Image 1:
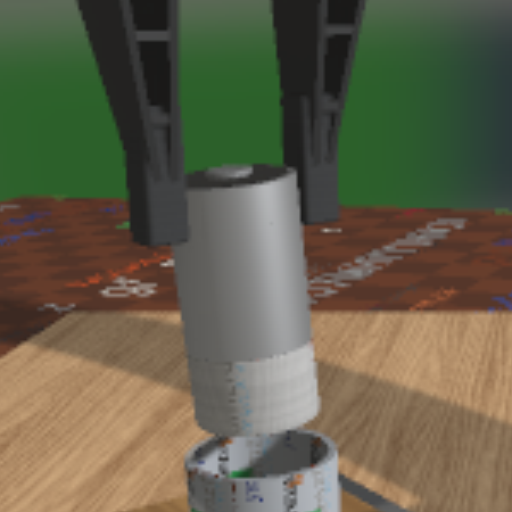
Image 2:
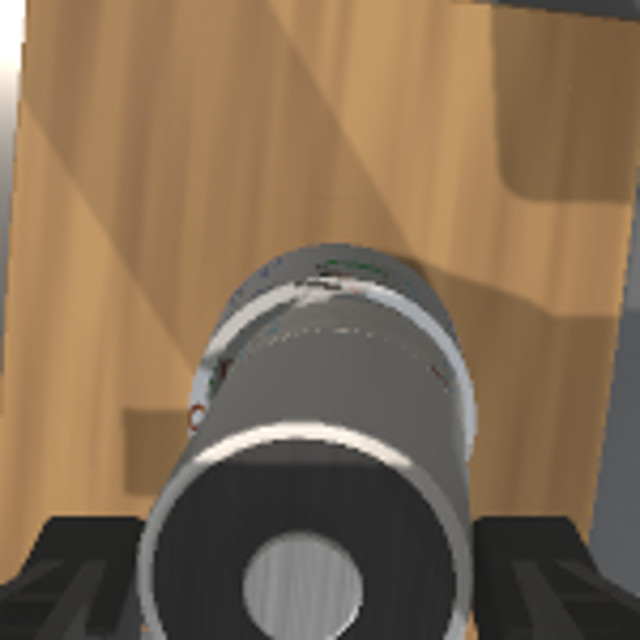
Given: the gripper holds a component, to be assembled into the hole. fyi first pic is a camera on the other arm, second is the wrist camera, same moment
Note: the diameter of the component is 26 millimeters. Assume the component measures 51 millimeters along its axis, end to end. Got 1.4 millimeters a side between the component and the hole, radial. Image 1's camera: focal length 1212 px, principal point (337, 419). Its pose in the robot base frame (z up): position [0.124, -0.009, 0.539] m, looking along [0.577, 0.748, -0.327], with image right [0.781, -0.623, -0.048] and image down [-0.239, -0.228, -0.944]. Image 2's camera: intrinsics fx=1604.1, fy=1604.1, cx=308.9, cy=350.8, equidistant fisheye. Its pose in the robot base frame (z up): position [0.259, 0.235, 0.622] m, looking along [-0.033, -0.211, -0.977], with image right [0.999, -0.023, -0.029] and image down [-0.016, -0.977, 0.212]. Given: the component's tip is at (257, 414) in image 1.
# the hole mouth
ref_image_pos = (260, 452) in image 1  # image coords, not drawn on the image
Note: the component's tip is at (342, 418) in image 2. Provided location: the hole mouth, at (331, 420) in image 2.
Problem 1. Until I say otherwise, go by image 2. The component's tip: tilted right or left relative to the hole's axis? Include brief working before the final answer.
Tip at (342, 418)
50 mm back along its center line: (302, 585)
If it were straight, that would be at (337, 583)
The difference has a component of 34.6 px left
At about 13.12 px/mm, that's 34.6 / 13.12 = 2.6 mm
Its rear end leans asin(2.6 / 50) = 3° that way, so its tip points right
Final answer: Right
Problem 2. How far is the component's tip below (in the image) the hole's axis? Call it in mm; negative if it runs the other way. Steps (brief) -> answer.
Tip at (342, 418), hole at (331, 420)
Gap along the axis ≈ 7.4 mm
Pushed straight in, it lands at (343, 401)
Its miss has a component of 18.7 px up in the image
Scale that way ≈ 8.74 px/mm
Offset = 18.7 / 8.74 = 2.1 mm
Final answer: -2.1
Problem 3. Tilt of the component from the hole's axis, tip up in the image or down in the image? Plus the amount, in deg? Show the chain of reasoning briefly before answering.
Tip at (342, 418)
50 mm back along its center line: (302, 585)
If it were straight, that would be at (337, 583)
The difference has a component of 2.6 px down in the image
At about 12.25 px/mm, that's 2.6 / 12.25 = 0.2 mm
Its rear end leans asin(0.2 / 50) = 0° that way
Final answer: 0°
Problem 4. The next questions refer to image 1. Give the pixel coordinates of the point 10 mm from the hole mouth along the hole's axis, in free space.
(257, 407)
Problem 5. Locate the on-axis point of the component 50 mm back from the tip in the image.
(229, 175)
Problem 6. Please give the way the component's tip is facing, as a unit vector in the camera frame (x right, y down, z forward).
[0.09, 0.93, 0.36]
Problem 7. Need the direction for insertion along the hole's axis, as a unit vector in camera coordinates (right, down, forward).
[0.05, 0.94, 0.33]
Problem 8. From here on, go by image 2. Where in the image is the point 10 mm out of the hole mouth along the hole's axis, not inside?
(330, 444)
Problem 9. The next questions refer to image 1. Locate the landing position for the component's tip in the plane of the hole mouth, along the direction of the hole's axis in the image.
(260, 448)
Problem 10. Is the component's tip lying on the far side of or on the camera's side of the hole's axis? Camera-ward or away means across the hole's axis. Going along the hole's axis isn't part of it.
Far side
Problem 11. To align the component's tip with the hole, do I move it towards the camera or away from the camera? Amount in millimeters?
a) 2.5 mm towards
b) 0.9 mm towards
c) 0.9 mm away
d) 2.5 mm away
a
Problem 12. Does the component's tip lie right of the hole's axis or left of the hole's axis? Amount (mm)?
Left, 0.1 mm
